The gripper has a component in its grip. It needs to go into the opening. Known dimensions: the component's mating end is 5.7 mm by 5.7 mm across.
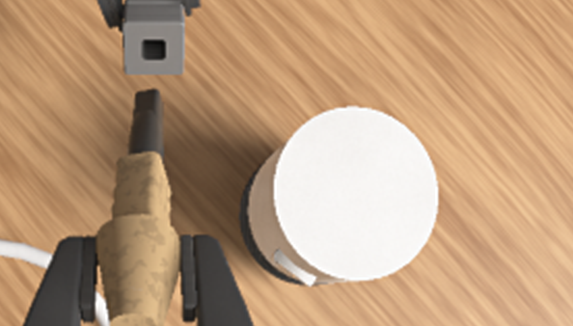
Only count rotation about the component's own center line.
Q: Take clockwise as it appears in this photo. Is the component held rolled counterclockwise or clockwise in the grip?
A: counterclockwise
